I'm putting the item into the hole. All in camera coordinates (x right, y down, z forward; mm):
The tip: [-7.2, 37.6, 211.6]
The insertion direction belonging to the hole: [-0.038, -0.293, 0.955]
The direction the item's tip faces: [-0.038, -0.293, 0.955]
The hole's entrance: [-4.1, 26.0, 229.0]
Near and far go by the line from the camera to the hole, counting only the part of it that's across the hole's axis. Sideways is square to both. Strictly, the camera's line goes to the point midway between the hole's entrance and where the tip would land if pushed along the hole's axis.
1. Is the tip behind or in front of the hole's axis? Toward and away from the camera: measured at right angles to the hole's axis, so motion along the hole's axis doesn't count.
behind

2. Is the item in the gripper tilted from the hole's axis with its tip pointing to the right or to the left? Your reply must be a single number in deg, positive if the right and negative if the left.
0

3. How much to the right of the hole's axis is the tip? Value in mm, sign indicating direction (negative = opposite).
-4.1
